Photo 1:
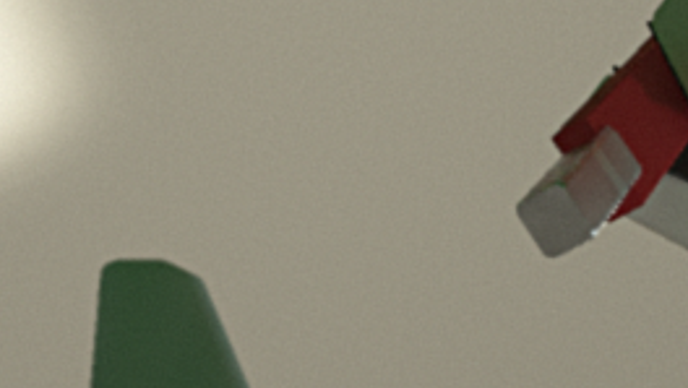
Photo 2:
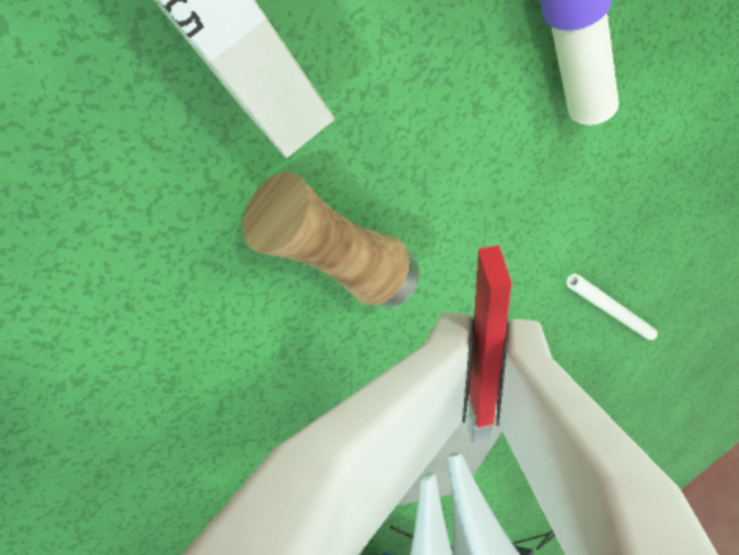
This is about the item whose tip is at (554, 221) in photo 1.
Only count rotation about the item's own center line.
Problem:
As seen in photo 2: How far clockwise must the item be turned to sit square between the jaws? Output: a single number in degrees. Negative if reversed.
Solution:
19
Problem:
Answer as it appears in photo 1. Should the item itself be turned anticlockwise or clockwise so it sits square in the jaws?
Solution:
anticlockwise
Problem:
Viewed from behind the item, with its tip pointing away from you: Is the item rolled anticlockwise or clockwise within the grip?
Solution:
anticlockwise
